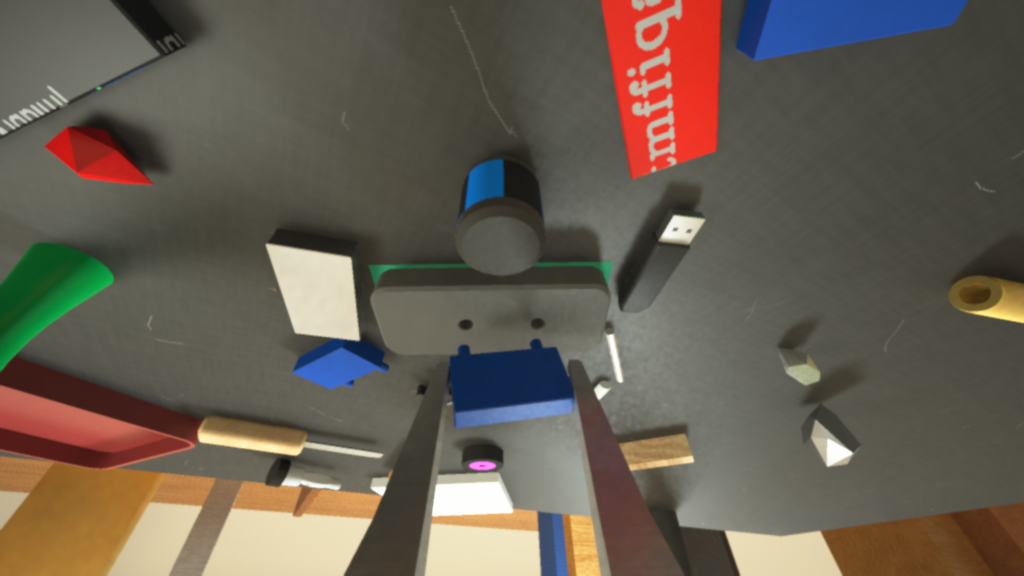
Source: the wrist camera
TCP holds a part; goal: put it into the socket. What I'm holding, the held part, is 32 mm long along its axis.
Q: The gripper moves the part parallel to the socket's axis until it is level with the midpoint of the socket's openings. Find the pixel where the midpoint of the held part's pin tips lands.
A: (500, 331)

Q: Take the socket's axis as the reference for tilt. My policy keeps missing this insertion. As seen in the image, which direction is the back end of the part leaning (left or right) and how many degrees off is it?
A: Right, 11 degrees

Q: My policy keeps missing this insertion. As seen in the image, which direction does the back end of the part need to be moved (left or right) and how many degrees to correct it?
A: Left, 11 degrees

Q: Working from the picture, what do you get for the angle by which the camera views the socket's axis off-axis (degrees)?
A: 45°

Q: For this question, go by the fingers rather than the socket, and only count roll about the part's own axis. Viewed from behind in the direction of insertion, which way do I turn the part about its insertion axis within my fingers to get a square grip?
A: Anticlockwise

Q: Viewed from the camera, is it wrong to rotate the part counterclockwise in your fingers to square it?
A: No

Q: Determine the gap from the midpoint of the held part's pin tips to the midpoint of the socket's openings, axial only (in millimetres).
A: 7.3 mm

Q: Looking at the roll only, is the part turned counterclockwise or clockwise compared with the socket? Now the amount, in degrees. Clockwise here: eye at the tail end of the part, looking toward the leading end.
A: Clockwise, 6°

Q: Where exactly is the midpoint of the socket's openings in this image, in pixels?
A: (502, 324)

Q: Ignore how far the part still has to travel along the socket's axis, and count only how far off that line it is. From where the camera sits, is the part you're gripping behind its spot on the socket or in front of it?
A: Behind

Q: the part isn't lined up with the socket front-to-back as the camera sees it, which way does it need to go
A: forward, toward the camera

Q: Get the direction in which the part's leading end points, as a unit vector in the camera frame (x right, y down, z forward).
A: [-0.20, -0.61, 0.76]

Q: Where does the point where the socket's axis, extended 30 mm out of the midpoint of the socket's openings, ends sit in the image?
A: (501, 384)

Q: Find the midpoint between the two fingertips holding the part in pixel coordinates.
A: (509, 364)

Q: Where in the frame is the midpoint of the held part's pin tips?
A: (500, 344)
